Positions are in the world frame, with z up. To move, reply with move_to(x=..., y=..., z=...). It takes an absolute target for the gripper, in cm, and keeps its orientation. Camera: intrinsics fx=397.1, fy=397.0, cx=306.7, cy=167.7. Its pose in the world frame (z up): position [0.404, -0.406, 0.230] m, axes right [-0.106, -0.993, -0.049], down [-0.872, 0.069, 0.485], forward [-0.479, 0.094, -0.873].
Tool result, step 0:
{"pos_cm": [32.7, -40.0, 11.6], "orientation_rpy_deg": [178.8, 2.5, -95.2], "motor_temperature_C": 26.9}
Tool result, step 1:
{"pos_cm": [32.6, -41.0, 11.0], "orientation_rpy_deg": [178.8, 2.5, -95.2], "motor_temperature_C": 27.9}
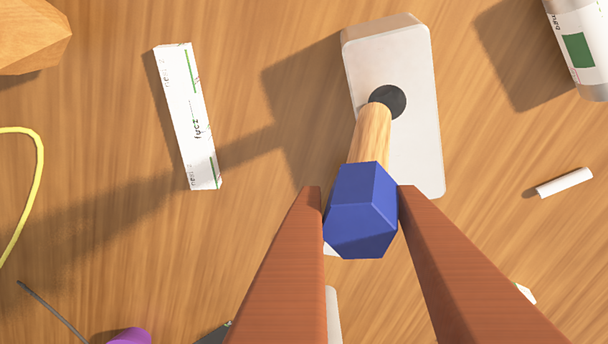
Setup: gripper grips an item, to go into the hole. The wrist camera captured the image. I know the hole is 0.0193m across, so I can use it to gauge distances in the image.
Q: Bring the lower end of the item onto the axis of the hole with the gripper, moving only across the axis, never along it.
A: move_to(x=33.2, y=-41.6, z=11.0)

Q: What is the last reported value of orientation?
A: [178.8, 2.5, -95.2]

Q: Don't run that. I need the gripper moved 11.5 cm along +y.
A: move_to(x=32.6, y=-29.5, z=11.0)

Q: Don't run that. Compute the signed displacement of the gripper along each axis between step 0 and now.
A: [-0.1, -1.0, -0.6]
